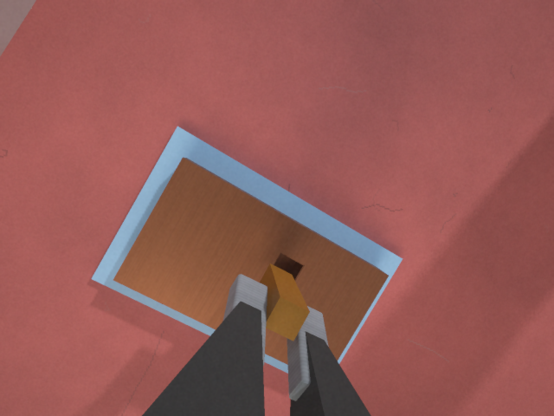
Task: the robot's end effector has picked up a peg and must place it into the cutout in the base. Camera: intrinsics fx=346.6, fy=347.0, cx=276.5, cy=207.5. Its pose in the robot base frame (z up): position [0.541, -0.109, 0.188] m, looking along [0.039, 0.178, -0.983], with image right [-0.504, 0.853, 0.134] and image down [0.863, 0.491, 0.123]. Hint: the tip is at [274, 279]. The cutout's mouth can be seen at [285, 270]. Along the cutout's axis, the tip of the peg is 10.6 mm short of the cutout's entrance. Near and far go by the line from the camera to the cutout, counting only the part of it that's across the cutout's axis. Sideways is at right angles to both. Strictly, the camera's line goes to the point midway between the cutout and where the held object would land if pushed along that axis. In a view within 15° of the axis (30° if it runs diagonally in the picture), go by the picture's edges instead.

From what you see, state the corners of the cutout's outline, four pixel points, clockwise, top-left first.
[281, 253], [303, 265], [290, 288], [267, 276]
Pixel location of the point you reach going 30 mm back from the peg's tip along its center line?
[284, 311]
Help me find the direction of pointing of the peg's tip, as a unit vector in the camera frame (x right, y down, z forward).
[-0.10, -0.10, 0.99]
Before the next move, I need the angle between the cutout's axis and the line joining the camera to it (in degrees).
20 deg
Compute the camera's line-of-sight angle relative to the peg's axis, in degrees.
18 deg
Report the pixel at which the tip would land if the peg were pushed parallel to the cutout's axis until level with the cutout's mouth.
[271, 271]
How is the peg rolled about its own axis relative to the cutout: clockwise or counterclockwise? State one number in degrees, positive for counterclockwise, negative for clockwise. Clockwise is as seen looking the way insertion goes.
+2
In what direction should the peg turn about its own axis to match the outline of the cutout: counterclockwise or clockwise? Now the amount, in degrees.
clockwise, 2 deg
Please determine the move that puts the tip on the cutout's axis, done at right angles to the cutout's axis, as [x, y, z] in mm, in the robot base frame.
[-2.9, 5.0, 0.0]
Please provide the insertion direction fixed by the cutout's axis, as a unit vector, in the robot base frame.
[0.00, 0.00, -1.00]
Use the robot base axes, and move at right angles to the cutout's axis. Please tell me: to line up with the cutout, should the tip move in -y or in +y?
+y
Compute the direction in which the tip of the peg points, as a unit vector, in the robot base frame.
[0.00, 0.04, -1.00]
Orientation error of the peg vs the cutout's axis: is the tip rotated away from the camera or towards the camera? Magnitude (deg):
away, 2 deg
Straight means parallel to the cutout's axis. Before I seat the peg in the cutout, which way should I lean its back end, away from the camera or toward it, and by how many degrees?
Away from the camera, by 2 degrees.
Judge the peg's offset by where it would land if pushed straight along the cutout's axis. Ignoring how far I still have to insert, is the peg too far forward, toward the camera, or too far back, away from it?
It's too far forward.
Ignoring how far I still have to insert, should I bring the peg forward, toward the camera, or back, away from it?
I should bring it back.
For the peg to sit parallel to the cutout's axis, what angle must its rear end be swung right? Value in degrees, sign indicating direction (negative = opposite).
+1
